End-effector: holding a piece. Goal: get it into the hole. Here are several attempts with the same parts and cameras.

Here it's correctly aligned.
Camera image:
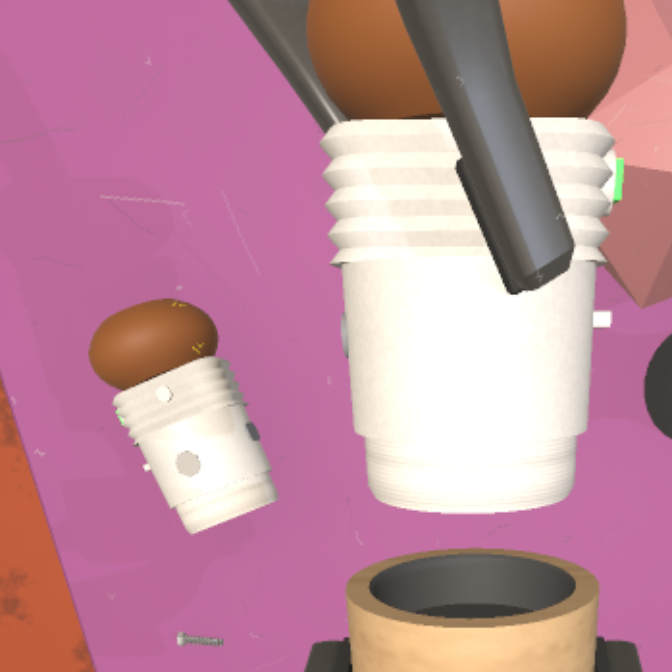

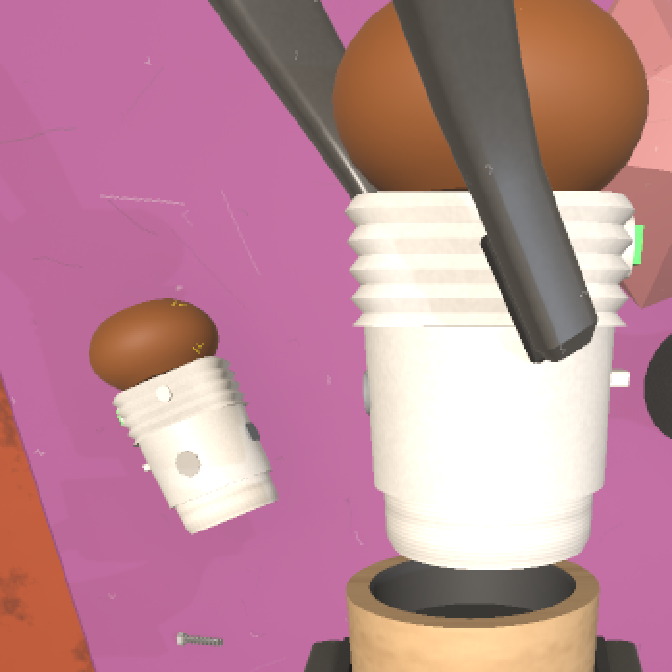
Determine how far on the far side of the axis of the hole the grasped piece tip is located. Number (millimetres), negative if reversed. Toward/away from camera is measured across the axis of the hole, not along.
-1.9
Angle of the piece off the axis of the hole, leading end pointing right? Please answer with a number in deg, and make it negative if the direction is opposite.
0
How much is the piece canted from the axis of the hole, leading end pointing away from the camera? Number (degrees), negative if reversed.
0
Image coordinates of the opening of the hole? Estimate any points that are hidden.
x=472, y=582
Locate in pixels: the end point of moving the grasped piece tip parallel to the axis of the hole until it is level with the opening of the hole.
x=488, y=585

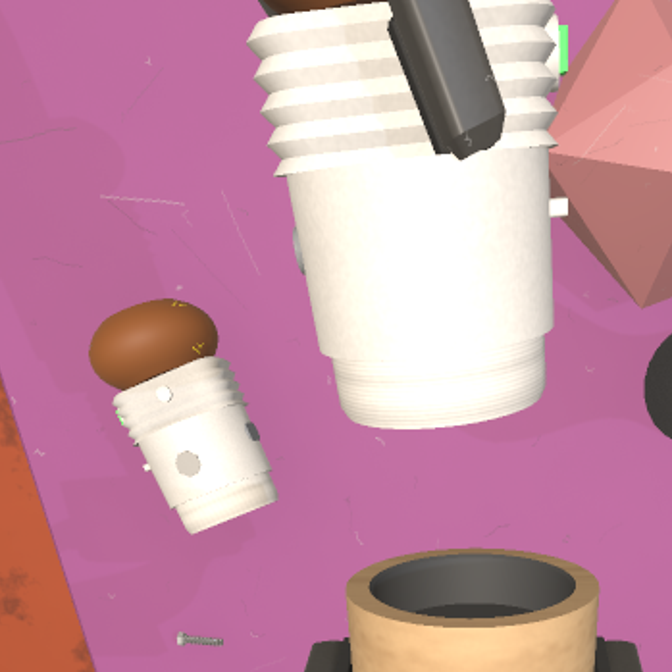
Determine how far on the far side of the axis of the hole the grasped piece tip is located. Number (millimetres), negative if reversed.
6.1
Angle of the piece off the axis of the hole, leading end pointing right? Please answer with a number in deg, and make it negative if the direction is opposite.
5
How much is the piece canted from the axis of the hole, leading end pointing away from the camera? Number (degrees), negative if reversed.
8
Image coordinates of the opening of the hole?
x=472, y=582
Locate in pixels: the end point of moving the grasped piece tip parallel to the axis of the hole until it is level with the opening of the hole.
x=448, y=571

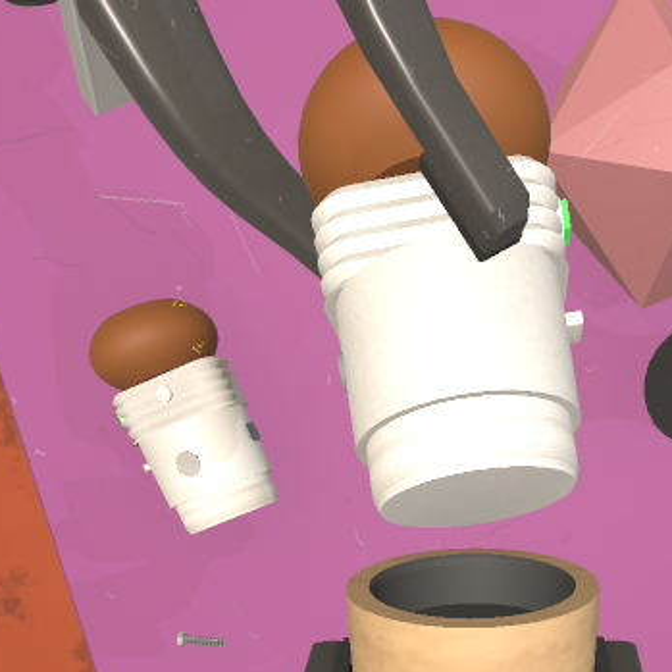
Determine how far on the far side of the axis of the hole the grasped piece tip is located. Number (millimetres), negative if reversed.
-1.9
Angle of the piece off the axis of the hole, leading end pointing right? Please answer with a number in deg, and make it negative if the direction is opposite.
8
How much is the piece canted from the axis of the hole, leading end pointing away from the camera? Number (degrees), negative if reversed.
-27
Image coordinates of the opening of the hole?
x=472, y=582
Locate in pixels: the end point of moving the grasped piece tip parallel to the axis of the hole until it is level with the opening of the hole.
x=478, y=585

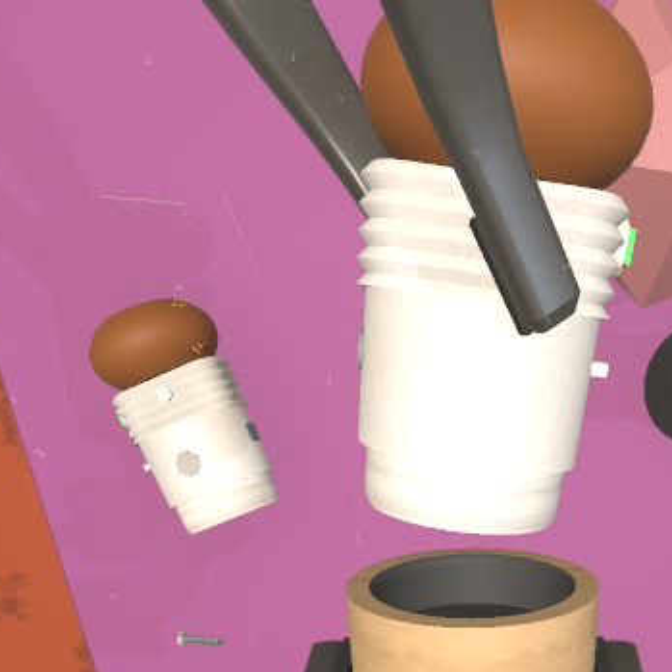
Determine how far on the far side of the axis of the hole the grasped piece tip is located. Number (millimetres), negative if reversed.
6.6
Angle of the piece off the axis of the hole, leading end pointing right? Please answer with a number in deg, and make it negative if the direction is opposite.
-8
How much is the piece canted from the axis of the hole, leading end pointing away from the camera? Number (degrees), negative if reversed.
0
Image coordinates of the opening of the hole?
x=472, y=582
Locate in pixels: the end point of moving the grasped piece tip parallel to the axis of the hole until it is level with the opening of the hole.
x=461, y=570

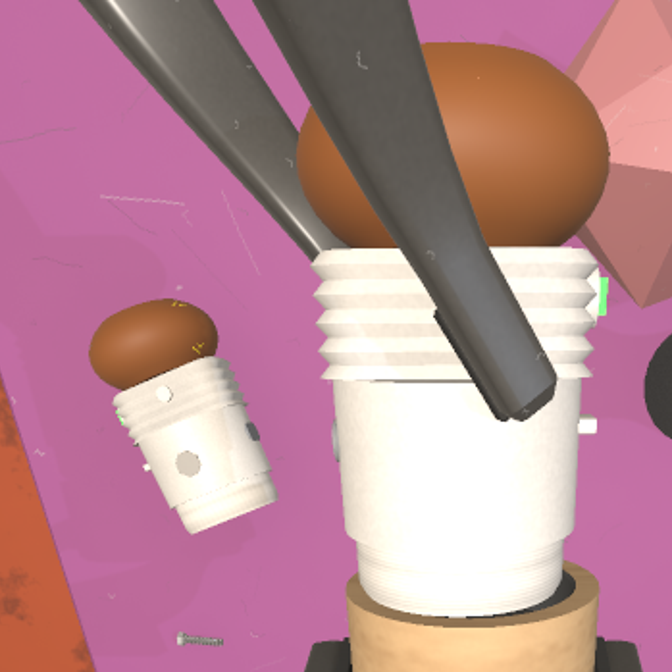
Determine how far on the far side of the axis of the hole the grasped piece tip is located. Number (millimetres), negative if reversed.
-4.3
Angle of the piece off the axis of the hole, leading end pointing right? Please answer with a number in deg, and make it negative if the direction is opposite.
0
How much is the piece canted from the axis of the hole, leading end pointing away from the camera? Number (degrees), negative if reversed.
0
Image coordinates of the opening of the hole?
x=472, y=582
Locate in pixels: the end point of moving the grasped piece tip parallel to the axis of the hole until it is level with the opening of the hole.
x=461, y=590

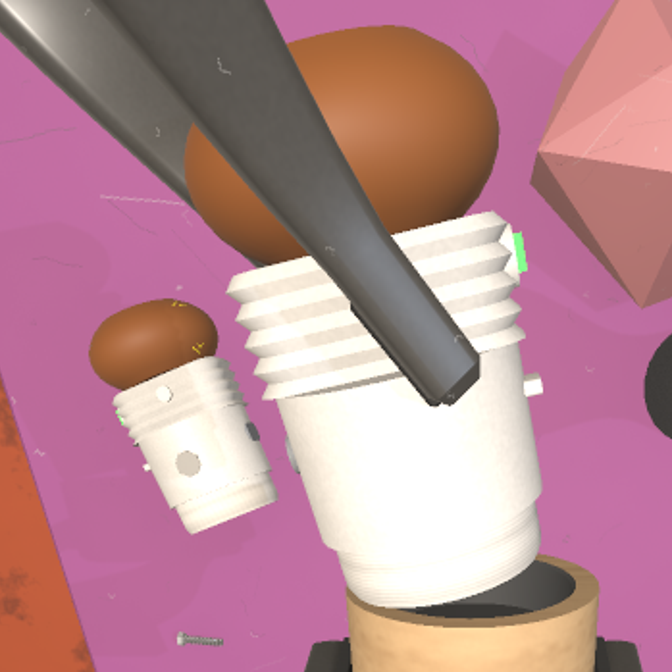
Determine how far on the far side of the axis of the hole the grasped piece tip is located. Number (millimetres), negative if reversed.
-1.5
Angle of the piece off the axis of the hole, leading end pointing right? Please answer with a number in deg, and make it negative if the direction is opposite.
12
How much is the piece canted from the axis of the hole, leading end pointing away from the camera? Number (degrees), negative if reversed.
4
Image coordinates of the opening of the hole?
x=472, y=582
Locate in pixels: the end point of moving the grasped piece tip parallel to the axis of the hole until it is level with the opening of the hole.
x=445, y=585

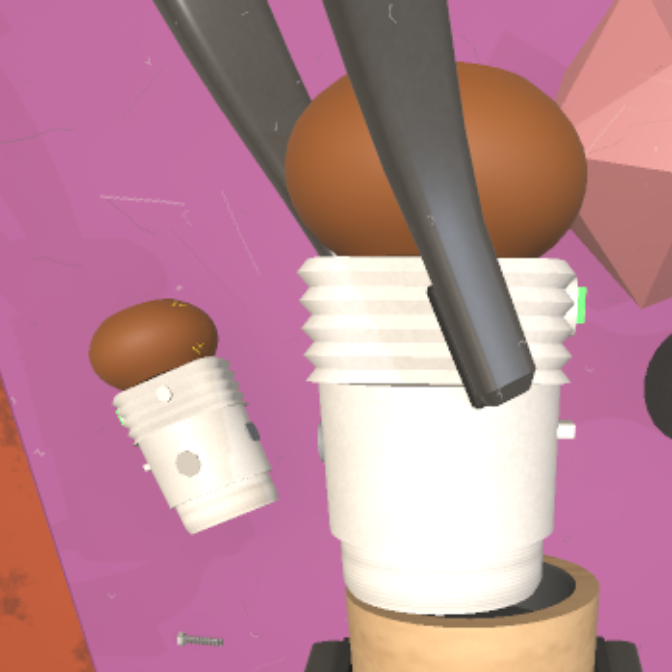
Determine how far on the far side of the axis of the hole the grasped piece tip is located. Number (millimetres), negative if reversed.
-1.5
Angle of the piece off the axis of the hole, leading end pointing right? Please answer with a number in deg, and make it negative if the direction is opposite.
-1
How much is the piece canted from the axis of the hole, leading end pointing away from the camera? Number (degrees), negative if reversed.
-1
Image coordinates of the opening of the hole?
x=472, y=582
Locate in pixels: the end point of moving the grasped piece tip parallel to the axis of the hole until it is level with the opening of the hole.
x=443, y=585
